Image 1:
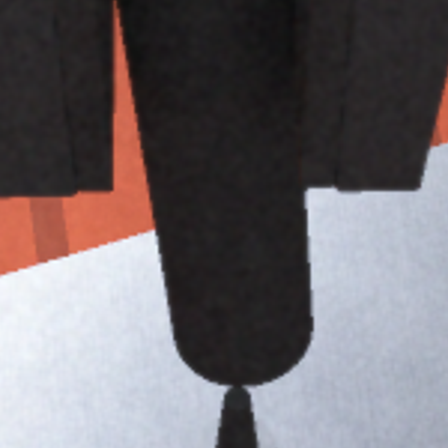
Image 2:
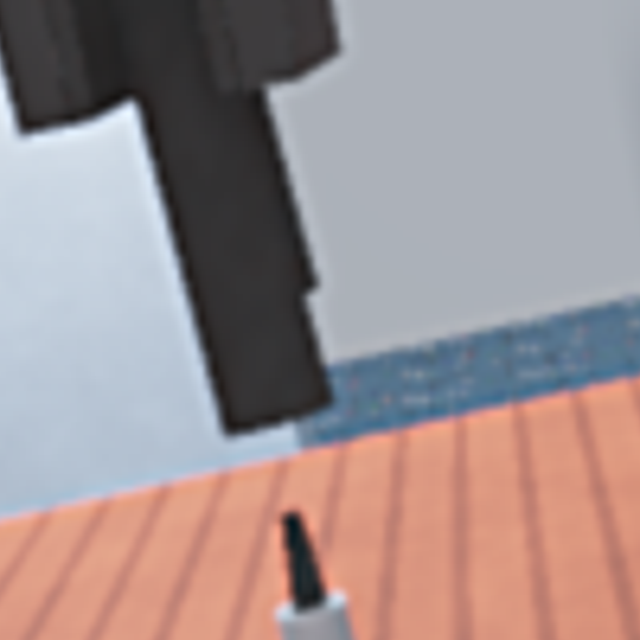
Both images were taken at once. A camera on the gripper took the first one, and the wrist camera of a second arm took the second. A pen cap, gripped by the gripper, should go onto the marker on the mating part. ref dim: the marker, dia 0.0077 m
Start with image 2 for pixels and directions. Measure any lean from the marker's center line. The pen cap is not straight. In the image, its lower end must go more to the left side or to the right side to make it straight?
left
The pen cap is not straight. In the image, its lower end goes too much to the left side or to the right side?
right
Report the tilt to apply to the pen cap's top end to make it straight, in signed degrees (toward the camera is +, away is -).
+5°
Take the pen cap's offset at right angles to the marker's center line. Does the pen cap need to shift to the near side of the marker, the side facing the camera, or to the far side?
near
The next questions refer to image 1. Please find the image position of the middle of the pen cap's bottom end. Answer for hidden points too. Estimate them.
[243, 330]
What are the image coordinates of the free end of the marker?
[237, 398]
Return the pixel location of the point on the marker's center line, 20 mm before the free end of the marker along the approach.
[238, 274]
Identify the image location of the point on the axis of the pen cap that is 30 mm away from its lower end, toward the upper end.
[215, 82]
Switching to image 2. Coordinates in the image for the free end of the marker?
[290, 512]
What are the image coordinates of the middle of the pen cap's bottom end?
[279, 420]
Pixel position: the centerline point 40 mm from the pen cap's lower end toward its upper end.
[174, 26]
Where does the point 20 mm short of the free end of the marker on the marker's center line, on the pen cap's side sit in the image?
[246, 313]
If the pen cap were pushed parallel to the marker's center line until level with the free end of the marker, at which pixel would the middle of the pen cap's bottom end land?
[298, 506]
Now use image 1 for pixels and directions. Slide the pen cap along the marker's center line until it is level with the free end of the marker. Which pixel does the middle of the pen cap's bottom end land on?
[242, 381]
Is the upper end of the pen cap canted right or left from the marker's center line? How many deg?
Left, 4°
